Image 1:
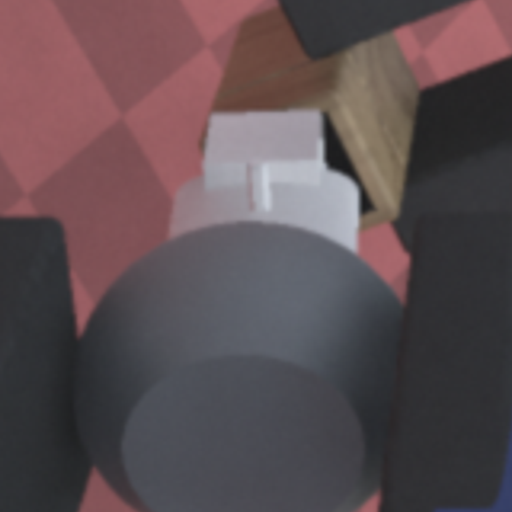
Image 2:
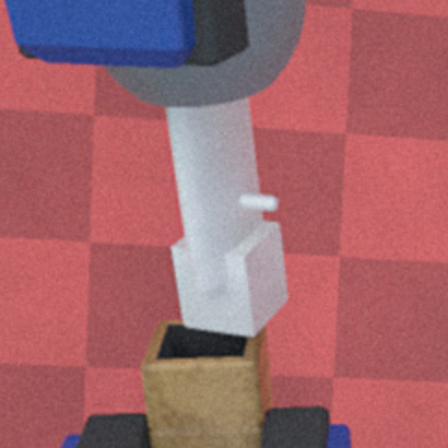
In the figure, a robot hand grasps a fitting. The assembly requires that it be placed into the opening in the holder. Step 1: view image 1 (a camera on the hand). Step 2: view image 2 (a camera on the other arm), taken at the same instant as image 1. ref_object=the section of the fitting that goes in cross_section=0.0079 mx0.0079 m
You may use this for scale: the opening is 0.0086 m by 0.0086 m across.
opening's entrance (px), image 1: x=298, y=181
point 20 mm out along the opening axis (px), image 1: x=264, y=313
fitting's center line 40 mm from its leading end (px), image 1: x=244, y=449
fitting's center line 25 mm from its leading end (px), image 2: x=205, y=77
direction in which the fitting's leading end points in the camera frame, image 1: [-0.10, -0.46, 0.88]
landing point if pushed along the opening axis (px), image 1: x=274, y=143
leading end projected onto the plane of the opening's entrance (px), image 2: x=239, y=337
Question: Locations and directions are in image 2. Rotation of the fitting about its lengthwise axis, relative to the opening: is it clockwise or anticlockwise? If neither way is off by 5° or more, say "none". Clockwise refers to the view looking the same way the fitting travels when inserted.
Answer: clockwise
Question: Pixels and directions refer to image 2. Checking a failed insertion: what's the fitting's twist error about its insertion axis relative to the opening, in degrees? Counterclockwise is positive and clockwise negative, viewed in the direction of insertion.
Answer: -22°
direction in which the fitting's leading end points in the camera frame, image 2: [0.04, 0.85, 0.53]
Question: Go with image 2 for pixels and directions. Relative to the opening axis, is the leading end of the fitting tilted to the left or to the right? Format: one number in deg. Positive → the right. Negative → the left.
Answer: 2
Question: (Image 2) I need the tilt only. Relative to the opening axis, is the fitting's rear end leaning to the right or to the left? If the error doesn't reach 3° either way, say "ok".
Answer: ok
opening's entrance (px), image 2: x=204, y=340
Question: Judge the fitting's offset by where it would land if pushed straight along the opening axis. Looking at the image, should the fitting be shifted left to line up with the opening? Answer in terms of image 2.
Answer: Yes
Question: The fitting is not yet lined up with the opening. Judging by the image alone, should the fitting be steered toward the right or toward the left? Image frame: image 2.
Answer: Toward the left
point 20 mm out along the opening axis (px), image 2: x=183, y=151
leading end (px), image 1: x=269, y=158
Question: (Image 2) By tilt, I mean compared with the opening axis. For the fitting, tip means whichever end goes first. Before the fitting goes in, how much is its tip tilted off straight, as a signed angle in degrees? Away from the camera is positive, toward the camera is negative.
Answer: +5°
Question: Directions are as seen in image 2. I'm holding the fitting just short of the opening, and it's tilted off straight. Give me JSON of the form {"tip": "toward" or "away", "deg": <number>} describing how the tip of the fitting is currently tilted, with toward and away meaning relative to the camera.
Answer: {"tip": "away", "deg": 5}
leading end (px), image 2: x=237, y=314
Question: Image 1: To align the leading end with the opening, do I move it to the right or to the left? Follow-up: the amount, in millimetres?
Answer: right, 2.5 mm
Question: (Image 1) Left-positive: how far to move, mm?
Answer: -2.5 mm
